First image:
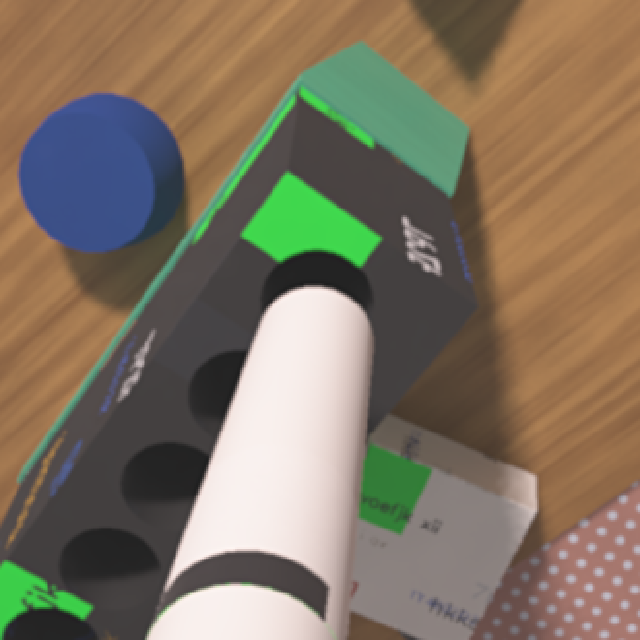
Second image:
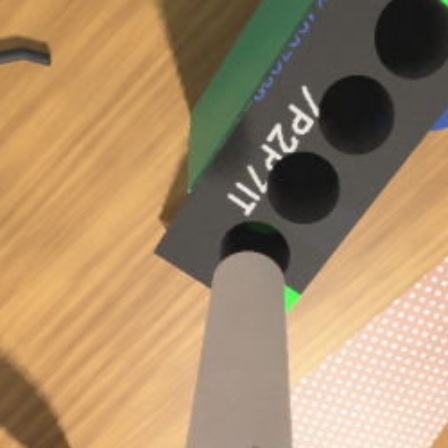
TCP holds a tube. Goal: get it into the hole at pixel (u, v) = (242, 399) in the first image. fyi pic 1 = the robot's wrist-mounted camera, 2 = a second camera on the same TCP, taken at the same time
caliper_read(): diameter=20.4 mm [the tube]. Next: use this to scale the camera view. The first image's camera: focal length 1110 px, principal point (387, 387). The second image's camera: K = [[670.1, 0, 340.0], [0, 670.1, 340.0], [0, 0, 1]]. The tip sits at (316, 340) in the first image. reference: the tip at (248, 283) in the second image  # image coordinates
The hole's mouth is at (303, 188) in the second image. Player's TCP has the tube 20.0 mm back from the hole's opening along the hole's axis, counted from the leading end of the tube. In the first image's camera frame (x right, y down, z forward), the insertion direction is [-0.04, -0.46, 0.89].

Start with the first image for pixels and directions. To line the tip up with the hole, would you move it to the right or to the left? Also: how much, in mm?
12.4 mm left

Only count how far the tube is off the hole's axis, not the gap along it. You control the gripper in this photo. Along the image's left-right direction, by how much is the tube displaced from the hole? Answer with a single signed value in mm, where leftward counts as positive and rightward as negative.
-12.4 mm

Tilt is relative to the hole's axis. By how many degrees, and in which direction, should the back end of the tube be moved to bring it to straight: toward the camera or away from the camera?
2.8°, away from the camera

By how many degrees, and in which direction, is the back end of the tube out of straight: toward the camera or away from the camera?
2.8°, toward the camera

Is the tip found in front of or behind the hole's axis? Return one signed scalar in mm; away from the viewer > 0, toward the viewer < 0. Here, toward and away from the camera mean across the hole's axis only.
-24.2

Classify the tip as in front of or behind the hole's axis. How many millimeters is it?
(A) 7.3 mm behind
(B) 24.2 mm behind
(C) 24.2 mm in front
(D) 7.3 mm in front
C

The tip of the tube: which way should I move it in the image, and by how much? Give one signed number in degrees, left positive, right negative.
3.8°

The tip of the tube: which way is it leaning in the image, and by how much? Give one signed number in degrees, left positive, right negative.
-3.8°

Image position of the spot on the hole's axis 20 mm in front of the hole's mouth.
(234, 449)

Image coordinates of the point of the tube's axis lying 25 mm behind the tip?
(303, 399)

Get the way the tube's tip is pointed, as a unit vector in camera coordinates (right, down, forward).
[0.02, -0.41, 0.91]

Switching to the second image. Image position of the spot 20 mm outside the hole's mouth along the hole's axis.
(302, 207)

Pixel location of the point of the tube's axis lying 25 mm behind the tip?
(246, 326)

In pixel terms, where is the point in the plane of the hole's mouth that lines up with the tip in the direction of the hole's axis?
(254, 258)

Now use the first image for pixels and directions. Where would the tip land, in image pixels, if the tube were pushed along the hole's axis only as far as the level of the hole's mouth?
(318, 297)
